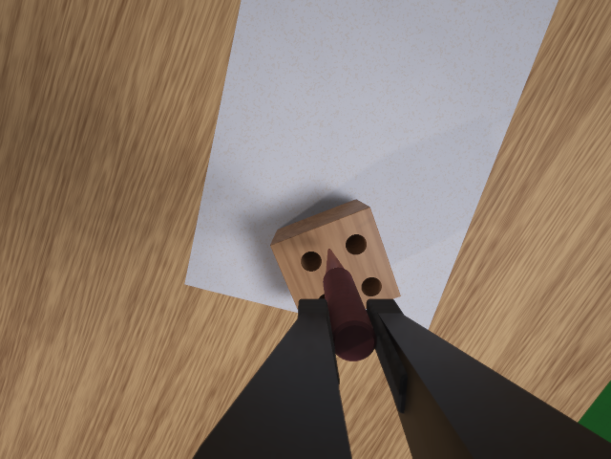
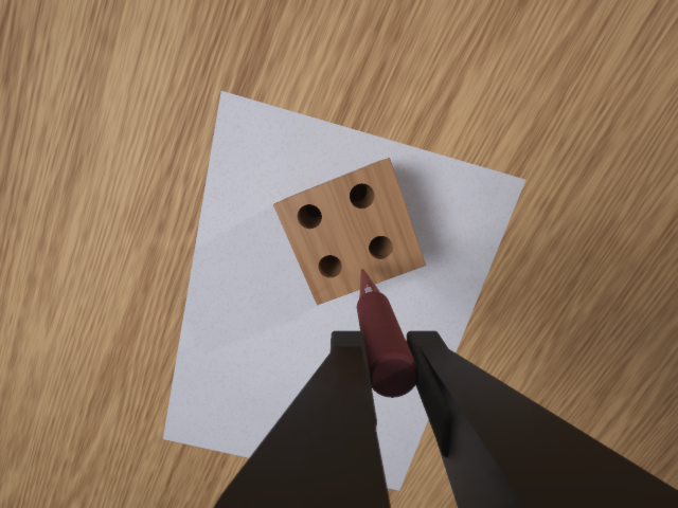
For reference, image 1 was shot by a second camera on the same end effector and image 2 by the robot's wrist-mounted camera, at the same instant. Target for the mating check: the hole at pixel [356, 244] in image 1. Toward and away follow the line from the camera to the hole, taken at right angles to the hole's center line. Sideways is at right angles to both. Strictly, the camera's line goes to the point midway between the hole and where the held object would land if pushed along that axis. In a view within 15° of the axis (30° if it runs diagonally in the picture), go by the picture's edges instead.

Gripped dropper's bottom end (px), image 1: (329, 250)
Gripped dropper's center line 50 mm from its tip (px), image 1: (337, 279)
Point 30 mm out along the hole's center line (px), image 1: (365, 257)
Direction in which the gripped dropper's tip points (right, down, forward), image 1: [0.01, -0.22, 0.98]
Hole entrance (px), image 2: (330, 266)
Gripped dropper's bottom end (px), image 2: (362, 270)
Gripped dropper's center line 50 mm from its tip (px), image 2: (372, 304)
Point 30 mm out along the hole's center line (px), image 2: (328, 283)
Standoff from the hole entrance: 11.1 mm
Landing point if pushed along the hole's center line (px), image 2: (361, 265)
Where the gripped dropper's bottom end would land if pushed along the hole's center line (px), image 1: (328, 245)
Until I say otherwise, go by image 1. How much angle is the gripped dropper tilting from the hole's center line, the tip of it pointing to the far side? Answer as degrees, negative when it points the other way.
0
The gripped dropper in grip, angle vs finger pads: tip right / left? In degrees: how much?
Right, 1 degree
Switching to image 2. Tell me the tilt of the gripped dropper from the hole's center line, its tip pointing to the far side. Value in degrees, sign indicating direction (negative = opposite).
0
